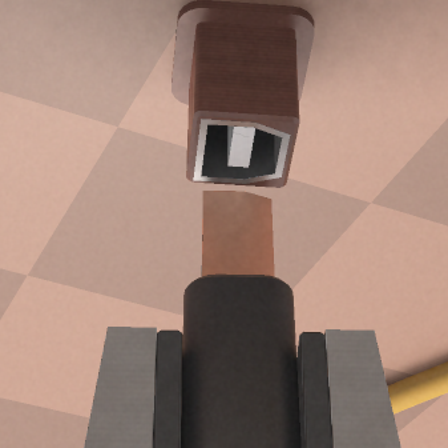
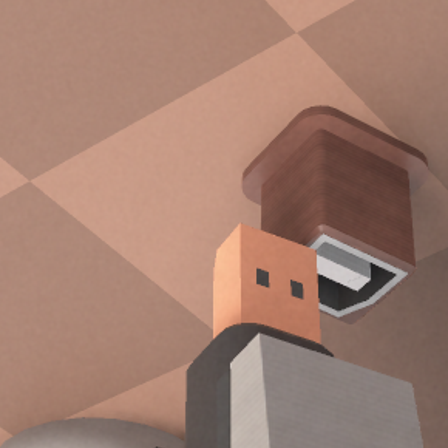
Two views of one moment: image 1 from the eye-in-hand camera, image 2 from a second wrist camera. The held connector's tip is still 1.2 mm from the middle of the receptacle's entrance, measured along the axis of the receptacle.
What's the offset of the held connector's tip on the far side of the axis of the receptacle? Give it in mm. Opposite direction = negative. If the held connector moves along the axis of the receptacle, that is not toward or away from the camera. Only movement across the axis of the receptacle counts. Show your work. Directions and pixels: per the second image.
The second image: tip at (258, 256), receptacle at (337, 279)
The first image: tip at (236, 213), receptacle at (241, 153)
Let g be the gap along the axis, d the offset away from the second image's camera, and s the offset to the right in the second image
s ≈ -7.4 mm
In the second image it looks -2.3 mm out along the axis: 0.77 g + 0.64 d + 0.02 s = -2.3
In the first image it looks 6.5 mm out along the axis: 0.77 g - 0.31 d - 0.56 s = 6.5
Solving: g = 1.1 mm, d = -4.7 mm
So: -4.7
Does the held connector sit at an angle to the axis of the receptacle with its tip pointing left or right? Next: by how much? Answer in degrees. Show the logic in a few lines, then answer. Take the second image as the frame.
Tip at (258, 256)
10 mm back along its center line: (260, 344)
If it were straight, that would be at (257, 342)
The difference has a component of 3.0 px right
At about 11.32 px/mm, that's 3.0 / 11.32 = 0.3 mm
Its tail end leans asin(0.3 / 10) = 2° that way, so its tip points left
So: Left, 2°
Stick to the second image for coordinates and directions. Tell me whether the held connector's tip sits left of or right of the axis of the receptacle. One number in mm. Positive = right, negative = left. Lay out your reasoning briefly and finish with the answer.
Tip at (258, 256), receptacle at (337, 279)
Gap along the axis ≈ 1.2 mm
Pushed straight in, it lands at (258, 247)
Its miss has a component of 78.2 px left
Scale that way ≈ 10.6 px/mm
Offset = 78.2 / 10.6 = 7.4 mm
So: -7.4
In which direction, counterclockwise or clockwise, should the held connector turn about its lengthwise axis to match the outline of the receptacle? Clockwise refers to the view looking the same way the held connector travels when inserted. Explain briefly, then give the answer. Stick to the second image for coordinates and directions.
Across its tip, its midline runs from (221, 243) to (295, 269)
Matched to the receptacle, that would run from (222, 241) to (294, 271)
So it's rolled about 4° counterclockwise
So: Clockwise
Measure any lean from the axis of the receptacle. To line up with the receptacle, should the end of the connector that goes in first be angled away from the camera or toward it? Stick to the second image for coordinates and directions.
away
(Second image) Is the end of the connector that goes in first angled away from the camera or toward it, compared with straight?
toward
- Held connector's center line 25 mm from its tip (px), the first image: (239, 419)
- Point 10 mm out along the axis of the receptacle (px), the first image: (241, 231)
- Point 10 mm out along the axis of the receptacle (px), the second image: (339, 364)
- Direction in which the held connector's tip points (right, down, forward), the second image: [0.01, -0.73, 0.68]
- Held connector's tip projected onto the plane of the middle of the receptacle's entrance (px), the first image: (236, 204)
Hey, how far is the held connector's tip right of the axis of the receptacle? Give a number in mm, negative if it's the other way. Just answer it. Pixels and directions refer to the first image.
-0.6
